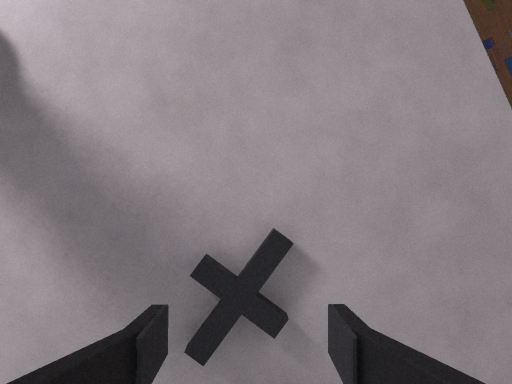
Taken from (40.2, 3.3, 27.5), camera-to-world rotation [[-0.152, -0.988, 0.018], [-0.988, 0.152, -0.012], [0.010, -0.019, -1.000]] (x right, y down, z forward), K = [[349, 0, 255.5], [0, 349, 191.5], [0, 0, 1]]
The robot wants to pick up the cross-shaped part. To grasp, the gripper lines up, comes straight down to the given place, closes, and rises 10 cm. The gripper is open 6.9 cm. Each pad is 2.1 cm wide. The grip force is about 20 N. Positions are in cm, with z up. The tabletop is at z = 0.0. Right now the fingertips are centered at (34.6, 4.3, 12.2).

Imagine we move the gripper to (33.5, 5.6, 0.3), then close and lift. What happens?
It's held firmly, and lifts cleanly.

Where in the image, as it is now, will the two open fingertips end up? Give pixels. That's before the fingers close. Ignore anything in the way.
(190, 288) and (279, 288)

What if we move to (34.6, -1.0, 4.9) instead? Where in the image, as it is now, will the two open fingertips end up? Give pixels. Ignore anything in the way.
(276, 273) and (383, 273)

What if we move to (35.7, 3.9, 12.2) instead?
(174, 304) and (333, 303)

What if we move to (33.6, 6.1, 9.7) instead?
(147, 337) and (284, 336)

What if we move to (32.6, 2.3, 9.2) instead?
(226, 341) and (359, 340)

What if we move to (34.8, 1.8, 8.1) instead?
(230, 291) and (355, 291)

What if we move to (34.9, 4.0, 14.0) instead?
(163, 339) and (344, 338)
